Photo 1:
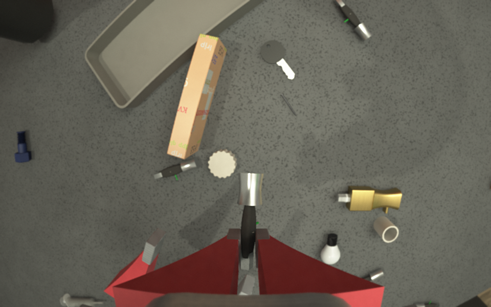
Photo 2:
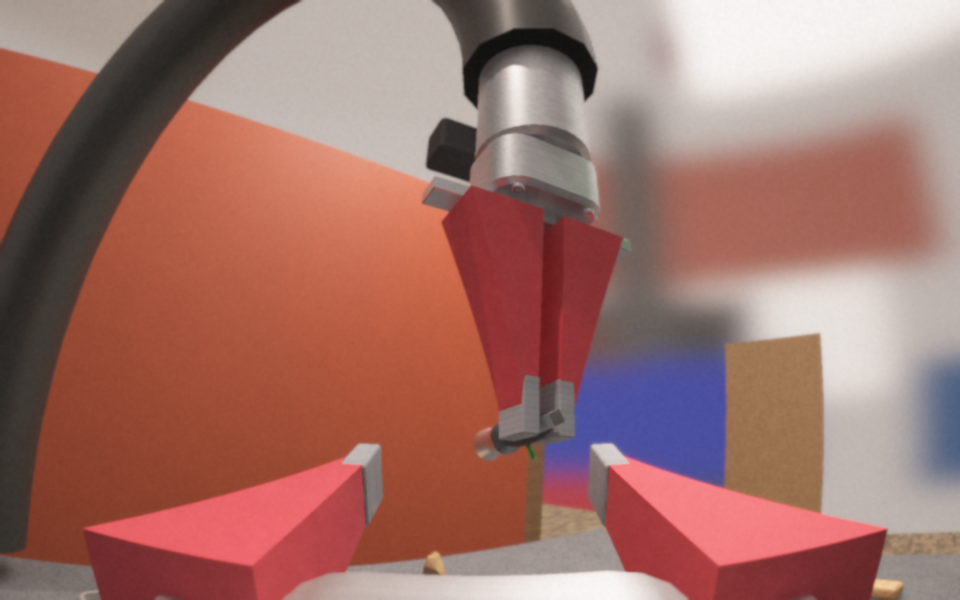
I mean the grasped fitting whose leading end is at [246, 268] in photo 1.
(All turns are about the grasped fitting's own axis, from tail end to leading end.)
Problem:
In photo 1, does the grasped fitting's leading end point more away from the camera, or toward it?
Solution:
away
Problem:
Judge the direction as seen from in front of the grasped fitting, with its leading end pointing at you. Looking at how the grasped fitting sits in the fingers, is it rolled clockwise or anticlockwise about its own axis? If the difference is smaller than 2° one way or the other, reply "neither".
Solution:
anticlockwise
